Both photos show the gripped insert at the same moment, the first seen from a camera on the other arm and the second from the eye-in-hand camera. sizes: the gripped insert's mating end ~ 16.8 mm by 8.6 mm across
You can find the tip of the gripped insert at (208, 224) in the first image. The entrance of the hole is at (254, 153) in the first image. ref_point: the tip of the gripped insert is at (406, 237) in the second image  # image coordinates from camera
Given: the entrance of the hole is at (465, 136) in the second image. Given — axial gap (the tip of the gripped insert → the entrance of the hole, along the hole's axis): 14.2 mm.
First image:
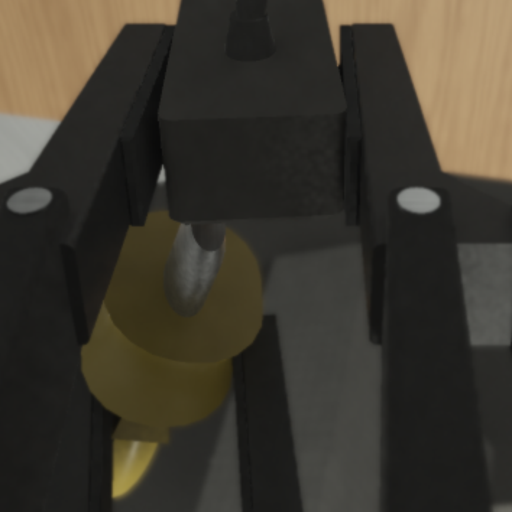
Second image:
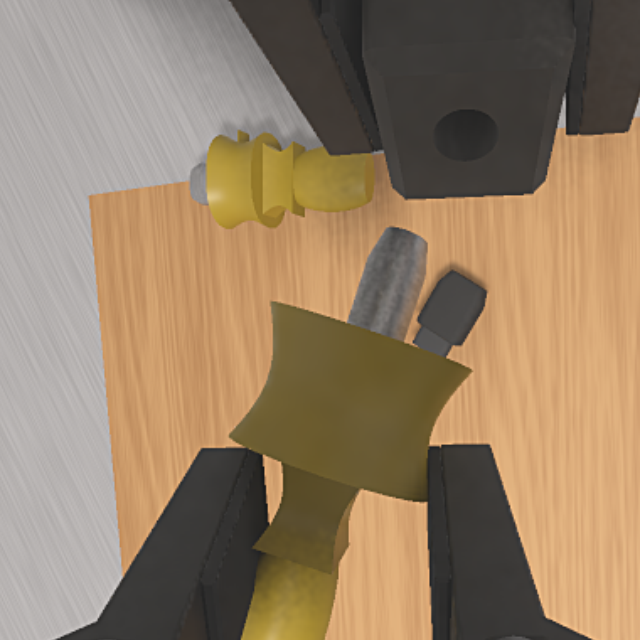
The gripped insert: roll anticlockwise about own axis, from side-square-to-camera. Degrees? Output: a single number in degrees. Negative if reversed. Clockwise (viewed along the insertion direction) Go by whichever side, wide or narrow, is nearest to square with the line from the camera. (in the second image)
5

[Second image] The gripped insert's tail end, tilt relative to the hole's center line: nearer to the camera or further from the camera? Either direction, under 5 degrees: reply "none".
Further

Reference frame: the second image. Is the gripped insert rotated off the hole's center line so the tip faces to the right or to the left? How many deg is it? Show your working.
Tip at (406, 237)
50 mm back along its center line: (298, 567)
If it were straight, that would be at (411, 591)
The difference has a component of 116.8 px to the left
At about 6.93 px/mm, that's 116.8 / 6.93 = 16.9 mm
Its tail end leans asin(16.9 / 50) = 20° that way, so its tip points to the right
Answer: Right, 20 degrees

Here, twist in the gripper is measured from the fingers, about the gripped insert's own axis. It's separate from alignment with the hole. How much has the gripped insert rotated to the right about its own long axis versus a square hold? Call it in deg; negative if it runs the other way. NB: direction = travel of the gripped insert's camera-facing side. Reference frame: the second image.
-1

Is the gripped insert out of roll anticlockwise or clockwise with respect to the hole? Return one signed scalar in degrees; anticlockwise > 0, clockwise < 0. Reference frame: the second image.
-4

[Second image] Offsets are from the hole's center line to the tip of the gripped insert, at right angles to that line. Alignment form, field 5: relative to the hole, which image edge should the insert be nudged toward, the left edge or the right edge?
Right edge

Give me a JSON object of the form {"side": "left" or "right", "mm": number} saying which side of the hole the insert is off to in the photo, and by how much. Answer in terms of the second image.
{"side": "left", "mm": 8.5}
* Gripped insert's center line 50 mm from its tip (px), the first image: (141, 390)
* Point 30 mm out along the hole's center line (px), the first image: (259, 288)
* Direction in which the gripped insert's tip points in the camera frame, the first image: [0.35, -0.79, -0.51]
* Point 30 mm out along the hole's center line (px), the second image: (468, 347)
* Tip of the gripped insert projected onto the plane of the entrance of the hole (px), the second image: (405, 138)
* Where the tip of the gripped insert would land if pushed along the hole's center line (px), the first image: (203, 157)
